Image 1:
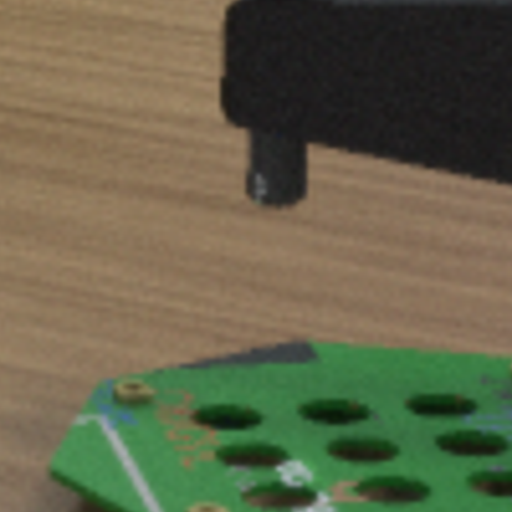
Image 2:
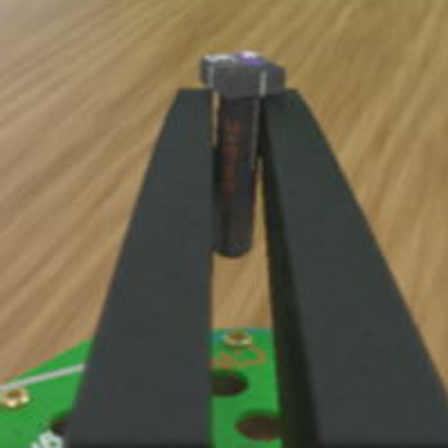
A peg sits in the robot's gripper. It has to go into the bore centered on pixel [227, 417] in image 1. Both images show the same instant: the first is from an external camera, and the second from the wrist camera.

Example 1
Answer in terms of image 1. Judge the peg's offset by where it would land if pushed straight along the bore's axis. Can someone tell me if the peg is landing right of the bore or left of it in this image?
It's landing right of it.

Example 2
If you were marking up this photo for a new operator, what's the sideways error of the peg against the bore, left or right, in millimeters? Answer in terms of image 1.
Right, 5 mm

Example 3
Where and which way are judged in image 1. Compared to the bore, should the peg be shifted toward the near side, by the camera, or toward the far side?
Toward the far side, 1 mm.
